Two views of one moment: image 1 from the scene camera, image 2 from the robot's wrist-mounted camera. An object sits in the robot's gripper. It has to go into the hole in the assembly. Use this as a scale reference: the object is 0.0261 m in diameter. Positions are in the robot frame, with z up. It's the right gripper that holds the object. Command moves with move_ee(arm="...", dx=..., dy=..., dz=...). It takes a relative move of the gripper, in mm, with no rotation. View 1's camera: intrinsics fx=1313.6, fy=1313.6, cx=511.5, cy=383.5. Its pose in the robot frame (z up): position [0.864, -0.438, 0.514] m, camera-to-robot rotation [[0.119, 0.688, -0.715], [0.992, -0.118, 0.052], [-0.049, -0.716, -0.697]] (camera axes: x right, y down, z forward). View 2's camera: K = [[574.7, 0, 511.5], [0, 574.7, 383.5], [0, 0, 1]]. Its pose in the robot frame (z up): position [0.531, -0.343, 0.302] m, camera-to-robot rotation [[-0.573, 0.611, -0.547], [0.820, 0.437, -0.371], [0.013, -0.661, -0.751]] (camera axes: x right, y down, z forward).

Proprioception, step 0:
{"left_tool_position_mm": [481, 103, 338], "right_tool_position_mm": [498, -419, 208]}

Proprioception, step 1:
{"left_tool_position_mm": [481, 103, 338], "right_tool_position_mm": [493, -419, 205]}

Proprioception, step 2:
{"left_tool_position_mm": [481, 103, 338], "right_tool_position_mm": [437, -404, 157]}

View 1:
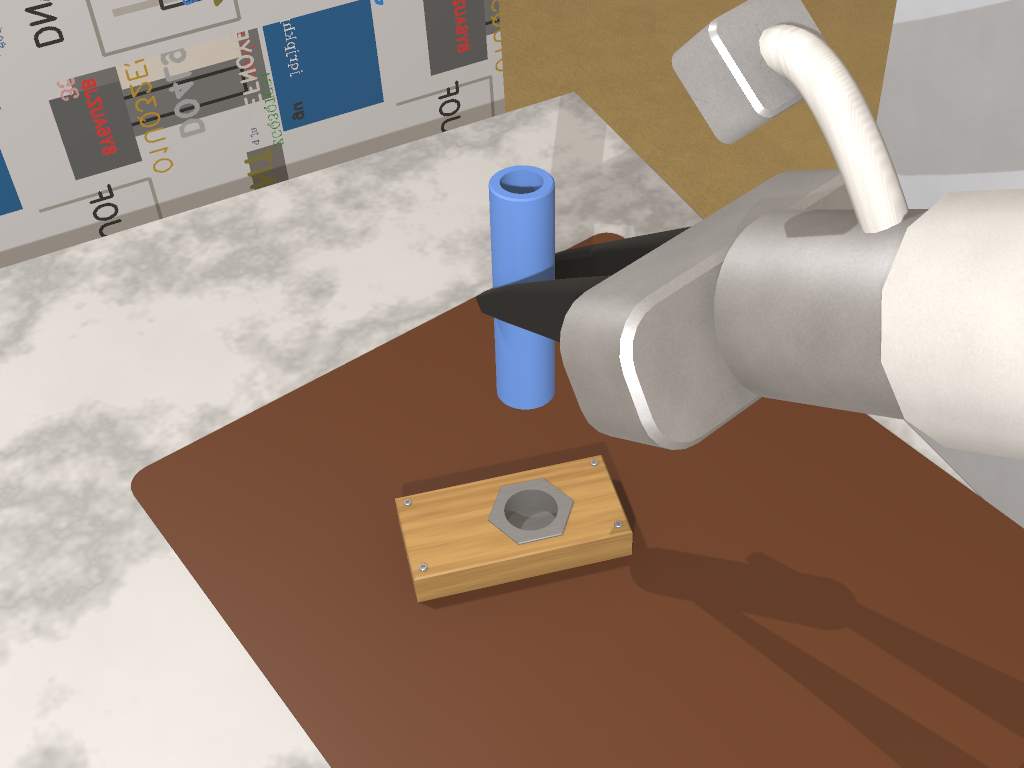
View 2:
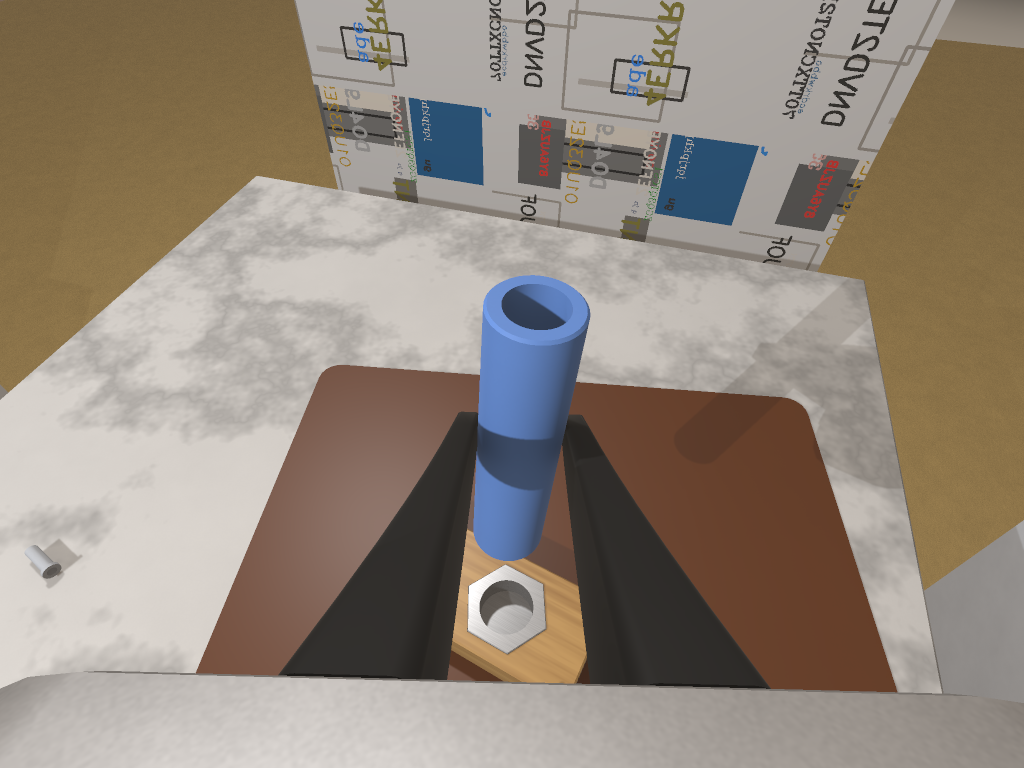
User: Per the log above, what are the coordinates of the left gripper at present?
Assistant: [481, 103, 338]

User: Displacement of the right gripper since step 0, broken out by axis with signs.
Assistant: [-61, 15, -51]

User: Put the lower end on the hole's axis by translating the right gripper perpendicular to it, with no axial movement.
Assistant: move_ee(arm="right", dx=-1, dy=-1, dz=0)
